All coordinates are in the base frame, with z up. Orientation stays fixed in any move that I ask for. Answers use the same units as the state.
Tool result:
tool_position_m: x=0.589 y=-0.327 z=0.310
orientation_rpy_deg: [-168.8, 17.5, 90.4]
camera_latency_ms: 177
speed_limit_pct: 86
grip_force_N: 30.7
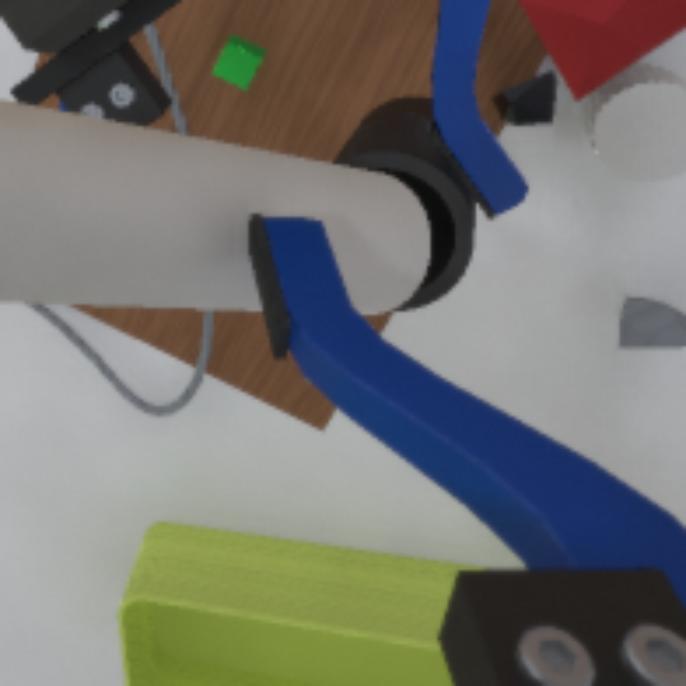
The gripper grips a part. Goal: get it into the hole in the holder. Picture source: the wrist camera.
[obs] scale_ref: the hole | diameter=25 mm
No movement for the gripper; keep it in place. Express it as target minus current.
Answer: x=0.000 y=0.000 z=0.000
